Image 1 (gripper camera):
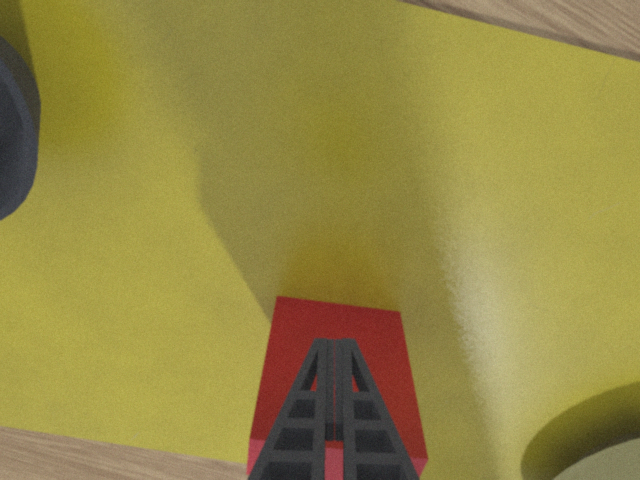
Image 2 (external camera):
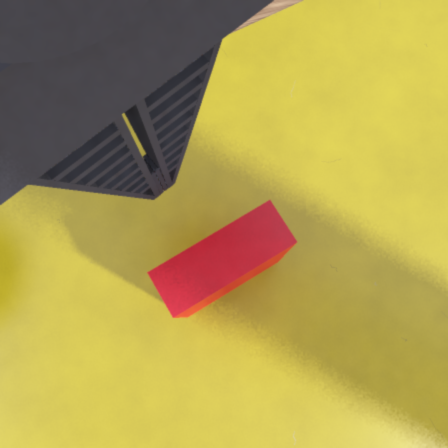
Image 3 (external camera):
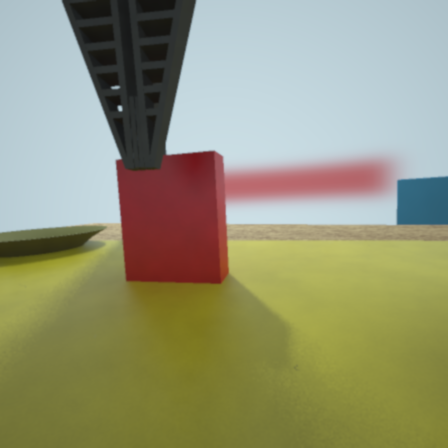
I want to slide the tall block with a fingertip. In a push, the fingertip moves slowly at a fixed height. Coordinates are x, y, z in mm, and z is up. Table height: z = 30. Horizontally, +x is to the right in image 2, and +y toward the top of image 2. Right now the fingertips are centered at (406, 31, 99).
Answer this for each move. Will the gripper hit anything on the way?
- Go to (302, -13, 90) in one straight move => No.
